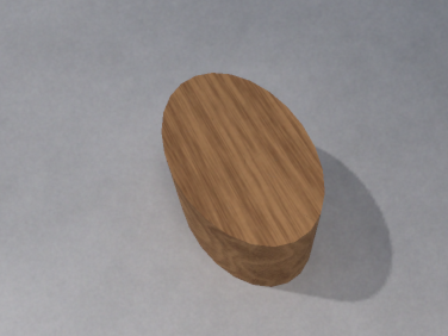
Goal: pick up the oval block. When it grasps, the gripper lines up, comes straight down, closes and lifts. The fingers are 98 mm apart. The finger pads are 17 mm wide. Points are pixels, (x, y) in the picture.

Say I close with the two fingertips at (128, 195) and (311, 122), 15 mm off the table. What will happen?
It's held firmly, and lifts cleanly.
